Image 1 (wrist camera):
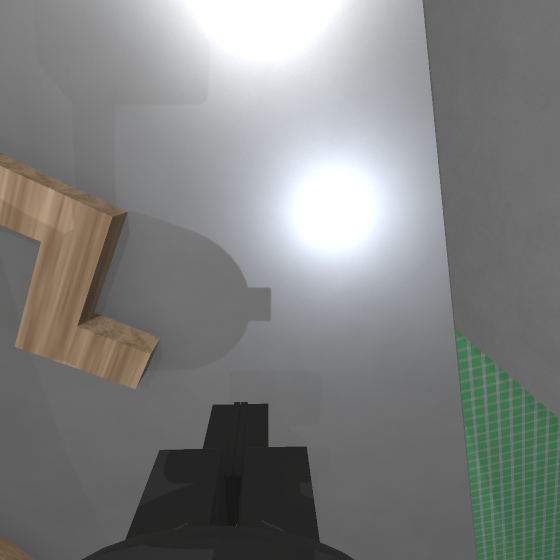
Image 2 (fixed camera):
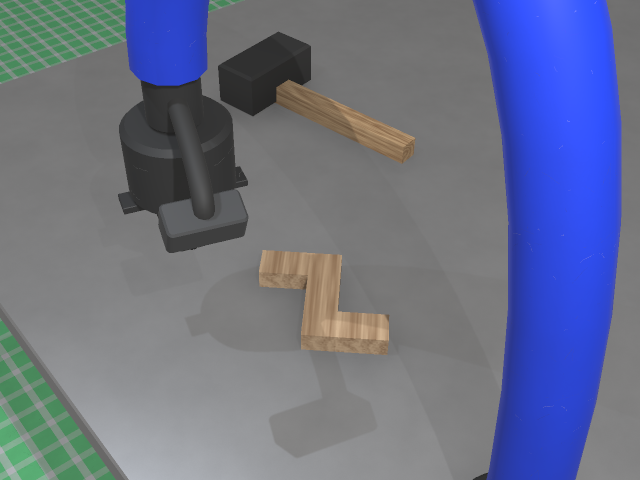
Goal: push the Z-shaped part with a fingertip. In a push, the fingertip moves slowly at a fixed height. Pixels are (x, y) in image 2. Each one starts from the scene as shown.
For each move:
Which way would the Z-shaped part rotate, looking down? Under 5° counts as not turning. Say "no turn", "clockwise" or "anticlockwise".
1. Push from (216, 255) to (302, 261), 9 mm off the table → clockwise
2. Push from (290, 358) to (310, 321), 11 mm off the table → no turn
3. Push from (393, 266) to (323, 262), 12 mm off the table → anticlockwise
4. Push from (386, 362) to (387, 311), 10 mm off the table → anticlockwise
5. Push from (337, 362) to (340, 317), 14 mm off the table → anticlockwise
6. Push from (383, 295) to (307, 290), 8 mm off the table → anticlockwise
